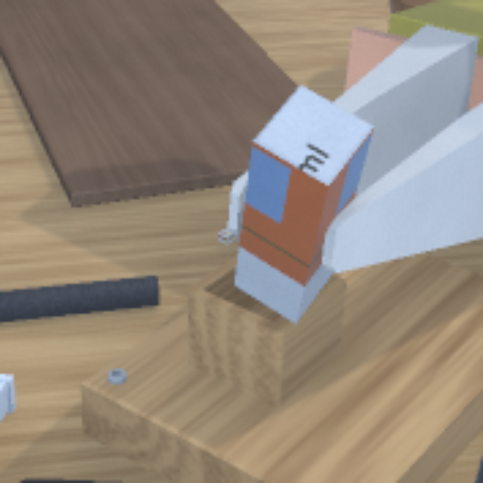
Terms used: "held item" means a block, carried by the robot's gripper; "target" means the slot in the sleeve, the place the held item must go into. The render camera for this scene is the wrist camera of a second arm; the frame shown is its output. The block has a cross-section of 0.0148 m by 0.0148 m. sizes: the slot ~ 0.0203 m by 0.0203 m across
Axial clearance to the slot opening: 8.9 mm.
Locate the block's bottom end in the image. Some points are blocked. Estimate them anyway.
[284, 279]

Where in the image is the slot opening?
[268, 285]

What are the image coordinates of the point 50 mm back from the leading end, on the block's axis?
[313, 136]

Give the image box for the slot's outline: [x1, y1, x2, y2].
[201, 251, 333, 324]

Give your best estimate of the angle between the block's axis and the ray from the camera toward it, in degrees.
29°

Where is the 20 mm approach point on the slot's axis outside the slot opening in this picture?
[271, 204]

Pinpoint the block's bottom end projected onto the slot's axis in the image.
[269, 250]

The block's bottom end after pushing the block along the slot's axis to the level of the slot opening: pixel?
[282, 315]

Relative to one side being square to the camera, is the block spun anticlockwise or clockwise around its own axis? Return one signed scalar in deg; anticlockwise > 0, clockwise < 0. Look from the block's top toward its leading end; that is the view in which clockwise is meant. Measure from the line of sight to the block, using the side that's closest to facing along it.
-23

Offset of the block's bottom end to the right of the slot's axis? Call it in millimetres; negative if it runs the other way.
3

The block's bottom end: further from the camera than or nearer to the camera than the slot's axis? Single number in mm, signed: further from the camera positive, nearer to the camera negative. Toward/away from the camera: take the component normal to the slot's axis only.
-11

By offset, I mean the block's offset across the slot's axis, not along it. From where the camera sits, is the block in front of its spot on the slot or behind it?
in front

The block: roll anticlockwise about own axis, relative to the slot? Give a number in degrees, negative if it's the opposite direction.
4

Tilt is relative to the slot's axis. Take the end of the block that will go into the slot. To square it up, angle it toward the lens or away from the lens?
Toward the lens

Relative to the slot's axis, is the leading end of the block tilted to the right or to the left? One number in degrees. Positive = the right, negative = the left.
-4
